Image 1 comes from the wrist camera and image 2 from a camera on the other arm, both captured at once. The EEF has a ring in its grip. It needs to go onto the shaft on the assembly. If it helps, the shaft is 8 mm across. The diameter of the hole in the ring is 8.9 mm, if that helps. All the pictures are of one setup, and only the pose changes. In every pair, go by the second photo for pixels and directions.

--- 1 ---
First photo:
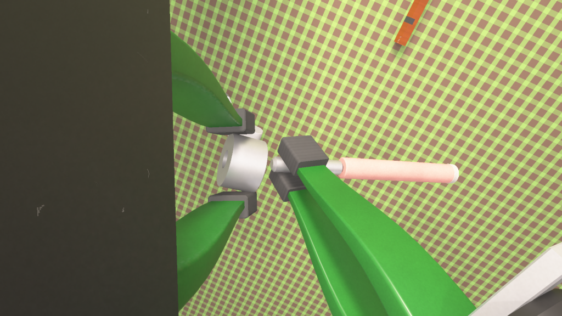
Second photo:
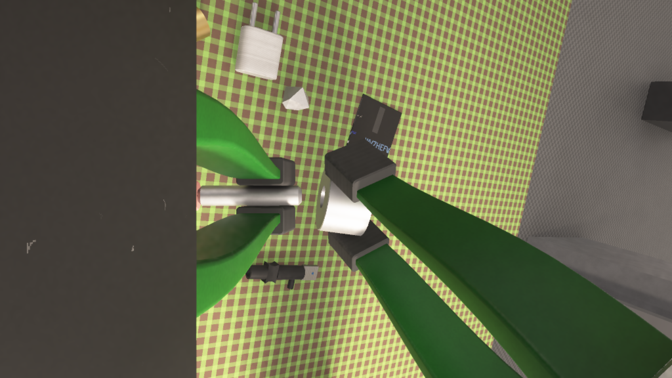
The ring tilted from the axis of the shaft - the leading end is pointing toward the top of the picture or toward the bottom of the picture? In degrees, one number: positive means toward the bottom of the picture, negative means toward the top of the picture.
-8
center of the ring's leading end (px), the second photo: [322, 196]
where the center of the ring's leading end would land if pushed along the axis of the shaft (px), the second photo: [302, 196]

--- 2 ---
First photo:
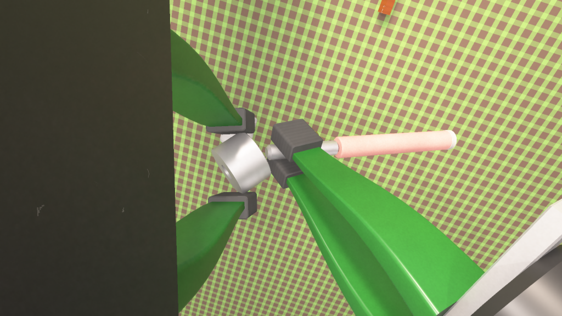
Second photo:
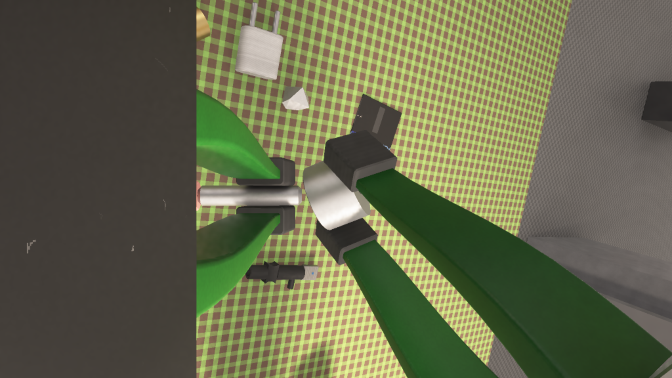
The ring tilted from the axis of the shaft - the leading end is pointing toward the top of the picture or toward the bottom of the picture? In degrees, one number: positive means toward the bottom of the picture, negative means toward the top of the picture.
+21
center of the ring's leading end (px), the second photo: [318, 198]
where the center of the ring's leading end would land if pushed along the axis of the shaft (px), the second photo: [301, 198]

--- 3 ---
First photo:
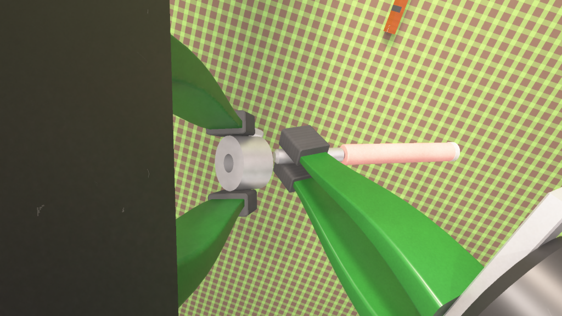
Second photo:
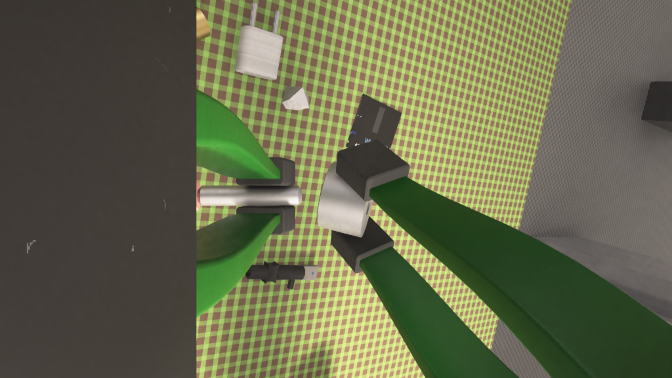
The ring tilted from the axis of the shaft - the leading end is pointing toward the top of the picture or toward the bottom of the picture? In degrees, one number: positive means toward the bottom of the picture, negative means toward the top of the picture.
-13
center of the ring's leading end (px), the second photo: [327, 194]
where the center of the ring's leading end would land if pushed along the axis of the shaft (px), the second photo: [302, 194]

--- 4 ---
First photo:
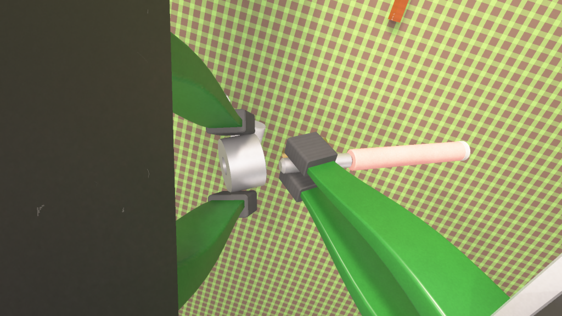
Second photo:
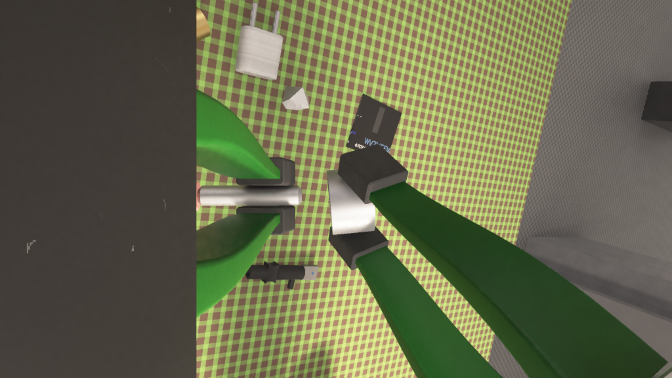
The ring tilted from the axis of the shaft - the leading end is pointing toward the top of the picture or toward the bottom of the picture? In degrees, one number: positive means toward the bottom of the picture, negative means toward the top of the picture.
+5
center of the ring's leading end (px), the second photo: [329, 202]
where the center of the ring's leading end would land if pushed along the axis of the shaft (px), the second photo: [301, 202]

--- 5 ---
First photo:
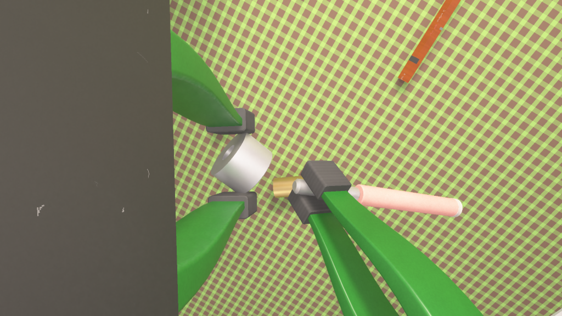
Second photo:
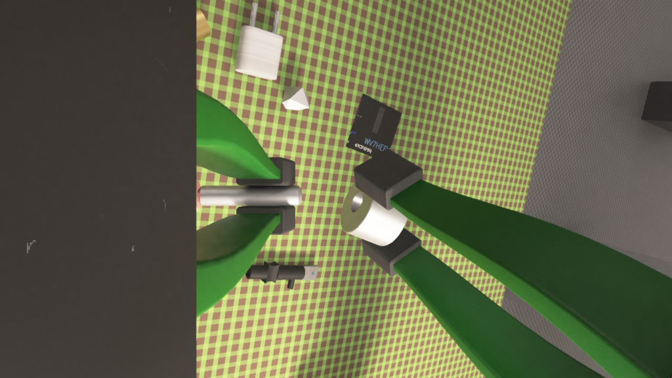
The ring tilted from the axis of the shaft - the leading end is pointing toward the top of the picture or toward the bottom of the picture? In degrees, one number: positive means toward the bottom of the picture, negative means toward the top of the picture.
-21
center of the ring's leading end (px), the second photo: [356, 202]
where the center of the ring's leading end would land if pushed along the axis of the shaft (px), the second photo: [301, 202]
